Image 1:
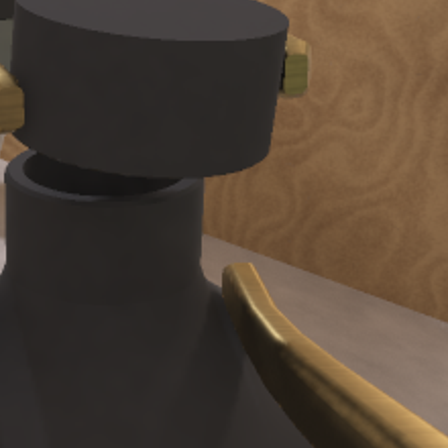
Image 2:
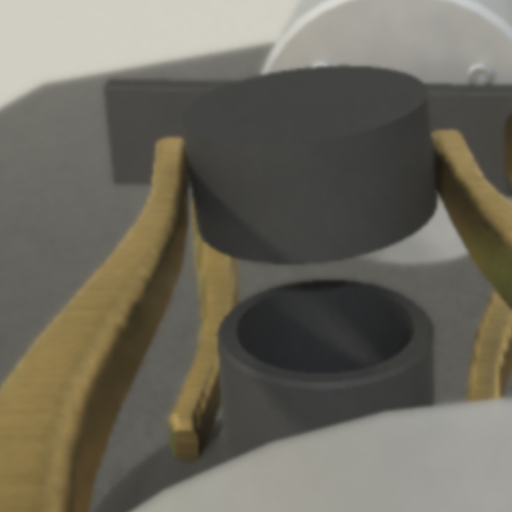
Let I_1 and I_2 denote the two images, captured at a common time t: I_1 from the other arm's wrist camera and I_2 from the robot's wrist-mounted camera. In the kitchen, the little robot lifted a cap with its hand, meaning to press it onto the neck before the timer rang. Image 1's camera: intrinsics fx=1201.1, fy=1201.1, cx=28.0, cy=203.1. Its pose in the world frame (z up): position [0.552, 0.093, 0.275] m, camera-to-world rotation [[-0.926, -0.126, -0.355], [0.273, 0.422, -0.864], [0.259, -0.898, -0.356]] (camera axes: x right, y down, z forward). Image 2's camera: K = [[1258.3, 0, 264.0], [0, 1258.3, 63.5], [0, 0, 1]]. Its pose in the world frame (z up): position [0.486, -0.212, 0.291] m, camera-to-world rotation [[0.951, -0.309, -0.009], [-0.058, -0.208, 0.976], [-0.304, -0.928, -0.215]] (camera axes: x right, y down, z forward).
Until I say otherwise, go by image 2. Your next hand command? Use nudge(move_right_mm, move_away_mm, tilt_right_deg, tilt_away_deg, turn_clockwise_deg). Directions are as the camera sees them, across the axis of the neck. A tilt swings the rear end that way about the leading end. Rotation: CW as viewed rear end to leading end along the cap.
nudge(0.5, -14.9, 4, -1, 0)
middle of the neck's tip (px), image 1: (104, 167)
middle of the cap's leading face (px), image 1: (137, 133)
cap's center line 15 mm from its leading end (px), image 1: (149, 19)
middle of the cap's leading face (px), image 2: (317, 212)
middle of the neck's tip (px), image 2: (324, 326)
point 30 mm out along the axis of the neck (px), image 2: (317, 113)
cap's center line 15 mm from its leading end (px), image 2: (304, 113)
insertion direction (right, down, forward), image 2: [0.05, 0.96, 0.29]
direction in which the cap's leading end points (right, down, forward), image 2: [0.12, 0.96, 0.27]
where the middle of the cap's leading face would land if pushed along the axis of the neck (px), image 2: (319, 275)
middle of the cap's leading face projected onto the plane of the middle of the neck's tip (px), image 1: (135, 203)
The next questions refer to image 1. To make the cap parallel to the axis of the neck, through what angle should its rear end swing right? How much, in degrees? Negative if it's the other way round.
-4.6
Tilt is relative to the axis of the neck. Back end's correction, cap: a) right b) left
b
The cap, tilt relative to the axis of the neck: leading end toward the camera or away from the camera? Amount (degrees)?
0.0°
